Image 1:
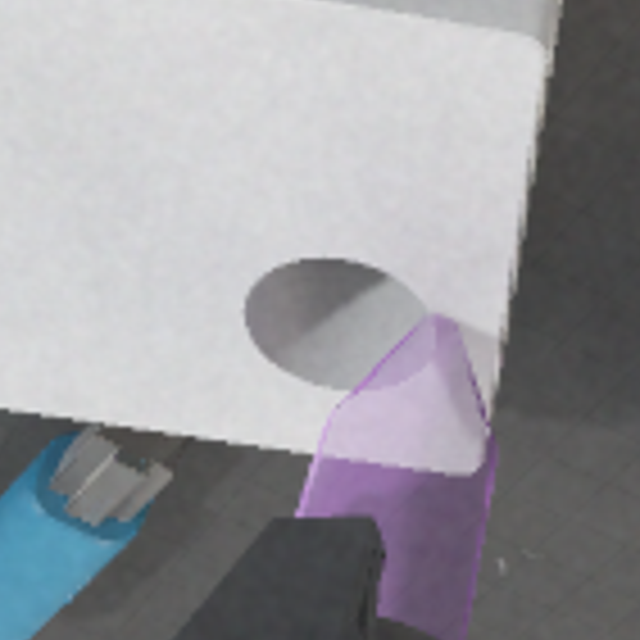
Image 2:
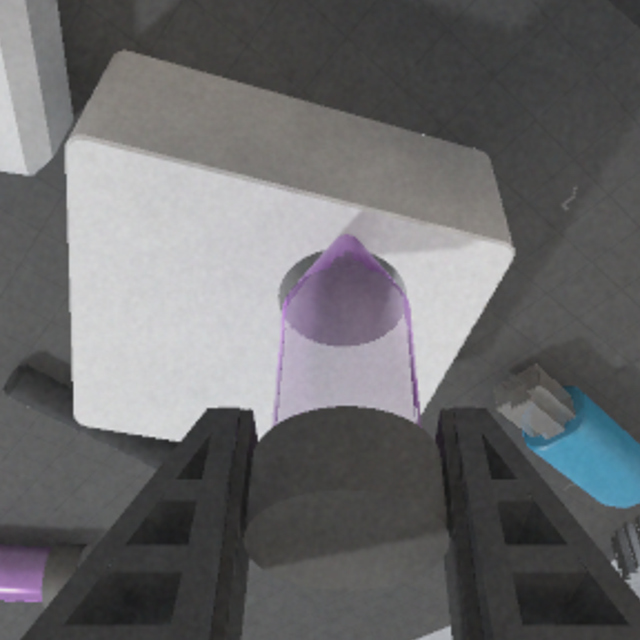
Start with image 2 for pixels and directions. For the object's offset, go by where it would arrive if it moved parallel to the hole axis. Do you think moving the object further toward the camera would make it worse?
Yes
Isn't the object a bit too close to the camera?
Yes
